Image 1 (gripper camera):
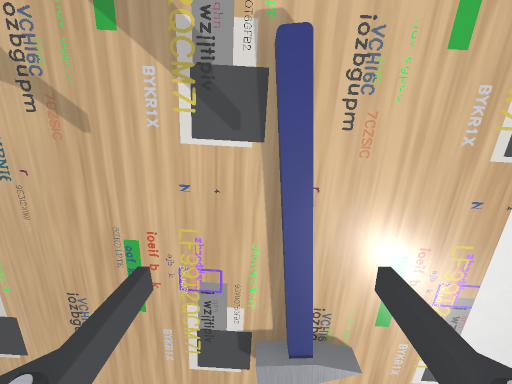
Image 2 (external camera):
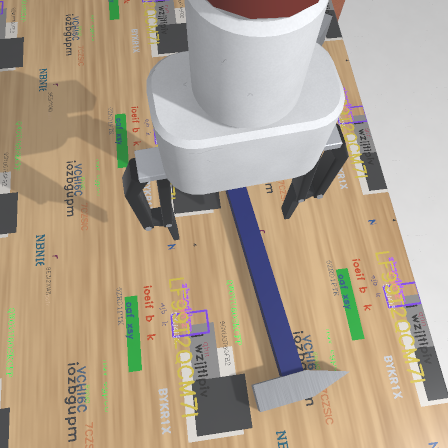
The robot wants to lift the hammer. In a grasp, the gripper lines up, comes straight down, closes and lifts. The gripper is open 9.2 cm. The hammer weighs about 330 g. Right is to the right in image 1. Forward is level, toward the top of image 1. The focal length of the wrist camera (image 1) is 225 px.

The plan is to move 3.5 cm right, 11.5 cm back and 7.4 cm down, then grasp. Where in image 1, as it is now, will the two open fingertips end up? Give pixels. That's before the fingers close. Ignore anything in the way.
(248, 335) and (355, 336)

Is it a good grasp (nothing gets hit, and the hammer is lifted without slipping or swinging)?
Yes.

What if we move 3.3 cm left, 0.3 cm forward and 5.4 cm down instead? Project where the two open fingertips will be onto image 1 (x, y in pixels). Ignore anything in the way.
(139, 218) and (283, 217)

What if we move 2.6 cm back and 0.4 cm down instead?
(162, 321) and (363, 322)

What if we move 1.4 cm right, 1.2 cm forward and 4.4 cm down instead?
(208, 211) and (366, 210)

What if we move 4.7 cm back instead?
(164, 362) and (360, 364)

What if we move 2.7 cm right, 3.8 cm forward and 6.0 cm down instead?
(231, 163) and (382, 161)

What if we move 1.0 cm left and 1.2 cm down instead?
(143, 260) and (341, 260)

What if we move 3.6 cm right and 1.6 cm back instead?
(239, 311) and (457, 312)

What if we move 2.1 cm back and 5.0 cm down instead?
(191, 256) and (333, 256)
